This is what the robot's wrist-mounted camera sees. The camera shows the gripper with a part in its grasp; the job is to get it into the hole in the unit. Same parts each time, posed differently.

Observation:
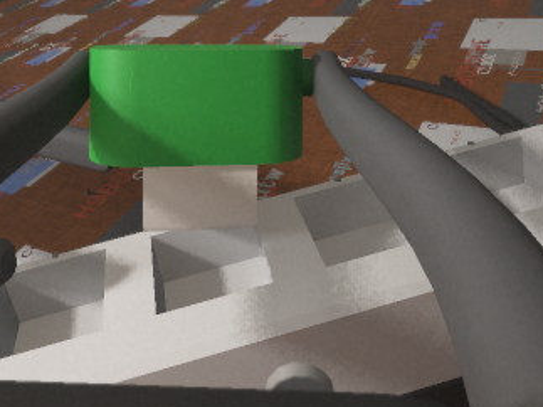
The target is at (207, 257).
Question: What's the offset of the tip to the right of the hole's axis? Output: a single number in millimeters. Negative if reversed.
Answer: -0.2
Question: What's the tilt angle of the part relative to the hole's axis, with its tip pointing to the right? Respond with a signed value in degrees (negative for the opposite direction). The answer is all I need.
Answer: -14
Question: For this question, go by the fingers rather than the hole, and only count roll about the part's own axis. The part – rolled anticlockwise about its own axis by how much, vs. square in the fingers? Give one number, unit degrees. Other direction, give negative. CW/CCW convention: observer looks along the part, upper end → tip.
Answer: 10
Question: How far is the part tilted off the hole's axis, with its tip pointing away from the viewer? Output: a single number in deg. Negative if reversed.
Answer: -17
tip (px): (195, 212)
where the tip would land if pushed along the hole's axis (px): (202, 237)

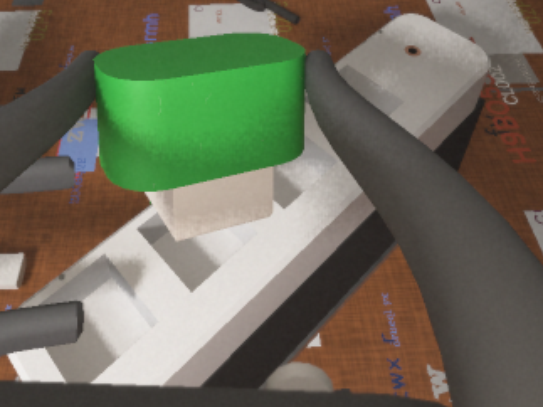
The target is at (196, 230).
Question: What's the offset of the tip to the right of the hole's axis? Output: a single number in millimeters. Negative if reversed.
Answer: 3.2
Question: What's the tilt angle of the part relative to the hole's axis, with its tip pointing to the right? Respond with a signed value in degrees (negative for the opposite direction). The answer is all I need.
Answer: -3
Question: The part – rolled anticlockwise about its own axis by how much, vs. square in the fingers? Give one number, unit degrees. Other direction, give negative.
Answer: 27
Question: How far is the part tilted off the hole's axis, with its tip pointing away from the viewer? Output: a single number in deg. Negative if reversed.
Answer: -28
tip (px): (204, 204)
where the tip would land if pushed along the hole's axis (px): (209, 264)

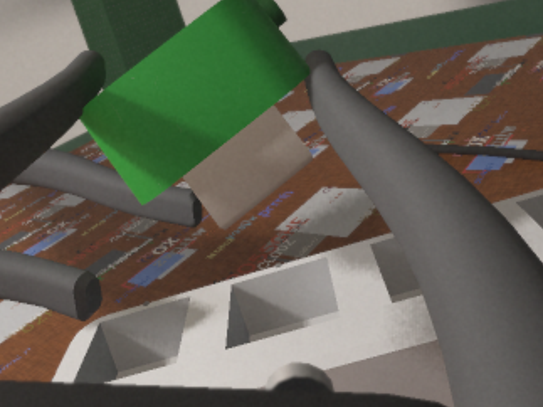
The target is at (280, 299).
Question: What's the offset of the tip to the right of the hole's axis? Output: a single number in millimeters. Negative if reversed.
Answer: 6.6
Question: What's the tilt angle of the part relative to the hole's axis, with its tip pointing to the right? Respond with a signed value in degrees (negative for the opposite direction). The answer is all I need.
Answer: 18
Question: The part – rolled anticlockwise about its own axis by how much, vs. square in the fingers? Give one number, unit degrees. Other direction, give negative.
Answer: 3
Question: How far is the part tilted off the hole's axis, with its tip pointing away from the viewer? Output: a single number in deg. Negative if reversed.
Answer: -10
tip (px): (266, 185)
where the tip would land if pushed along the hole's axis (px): (302, 291)

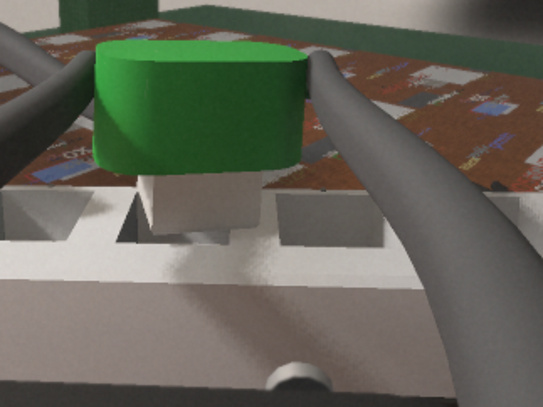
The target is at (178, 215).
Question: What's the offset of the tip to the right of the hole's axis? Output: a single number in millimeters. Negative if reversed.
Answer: 4.6
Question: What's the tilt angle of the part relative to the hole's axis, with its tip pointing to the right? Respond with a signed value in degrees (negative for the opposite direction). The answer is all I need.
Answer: -4
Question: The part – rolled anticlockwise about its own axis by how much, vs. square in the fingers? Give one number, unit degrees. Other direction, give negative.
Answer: 18
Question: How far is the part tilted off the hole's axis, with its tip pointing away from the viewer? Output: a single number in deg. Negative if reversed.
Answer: -3
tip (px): (194, 208)
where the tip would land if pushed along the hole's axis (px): (194, 216)

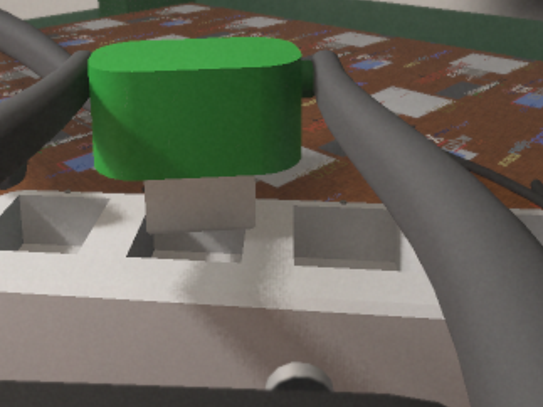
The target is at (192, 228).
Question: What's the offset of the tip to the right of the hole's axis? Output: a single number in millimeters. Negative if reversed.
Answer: 2.4
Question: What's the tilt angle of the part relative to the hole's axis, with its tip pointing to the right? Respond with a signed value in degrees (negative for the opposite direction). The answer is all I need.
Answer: 0
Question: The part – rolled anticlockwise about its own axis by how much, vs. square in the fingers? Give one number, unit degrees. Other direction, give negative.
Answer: 6
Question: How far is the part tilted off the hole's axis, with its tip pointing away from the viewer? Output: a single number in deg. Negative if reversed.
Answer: 0
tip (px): (199, 205)
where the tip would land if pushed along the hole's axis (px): (200, 216)

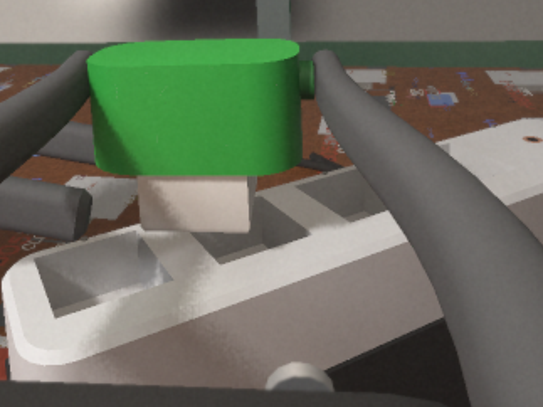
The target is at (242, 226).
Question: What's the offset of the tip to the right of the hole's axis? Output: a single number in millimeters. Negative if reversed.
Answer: -11.2
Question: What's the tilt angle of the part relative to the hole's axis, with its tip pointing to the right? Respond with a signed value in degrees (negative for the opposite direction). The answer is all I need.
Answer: 0
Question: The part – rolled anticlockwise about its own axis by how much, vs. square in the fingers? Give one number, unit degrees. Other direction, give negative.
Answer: -5
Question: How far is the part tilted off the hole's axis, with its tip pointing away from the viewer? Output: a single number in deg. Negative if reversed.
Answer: 0
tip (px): (203, 207)
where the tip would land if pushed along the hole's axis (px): (205, 237)

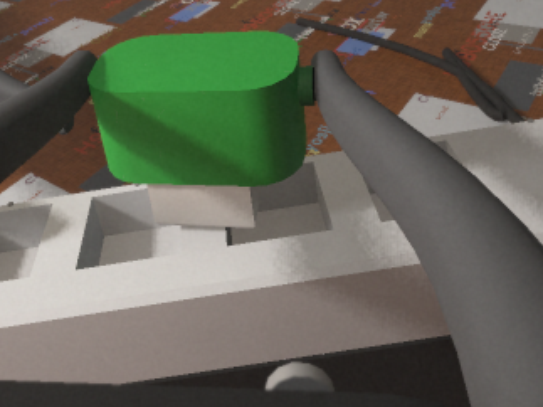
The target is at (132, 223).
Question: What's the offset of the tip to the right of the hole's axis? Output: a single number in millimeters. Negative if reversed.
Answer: 26.2
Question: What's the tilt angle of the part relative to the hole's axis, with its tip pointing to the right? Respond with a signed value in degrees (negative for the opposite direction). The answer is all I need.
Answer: -2
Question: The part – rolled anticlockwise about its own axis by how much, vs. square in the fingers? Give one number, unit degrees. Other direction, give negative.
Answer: -9
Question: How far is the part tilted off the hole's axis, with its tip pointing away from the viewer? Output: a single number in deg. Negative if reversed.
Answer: -1
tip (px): (214, 193)
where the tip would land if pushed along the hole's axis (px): (216, 202)

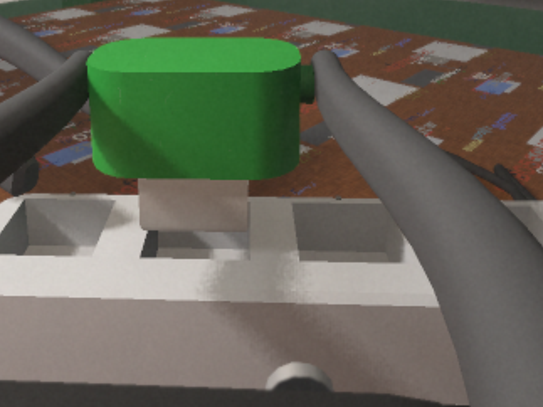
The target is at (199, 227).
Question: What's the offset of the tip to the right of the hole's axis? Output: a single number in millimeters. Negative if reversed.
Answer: 0.0
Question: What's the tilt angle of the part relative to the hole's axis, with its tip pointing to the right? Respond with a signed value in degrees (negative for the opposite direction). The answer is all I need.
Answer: 0
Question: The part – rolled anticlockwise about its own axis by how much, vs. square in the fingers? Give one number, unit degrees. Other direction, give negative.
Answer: 0
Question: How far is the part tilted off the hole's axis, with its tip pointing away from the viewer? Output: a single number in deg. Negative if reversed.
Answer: 0
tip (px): (198, 204)
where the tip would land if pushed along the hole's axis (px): (199, 227)
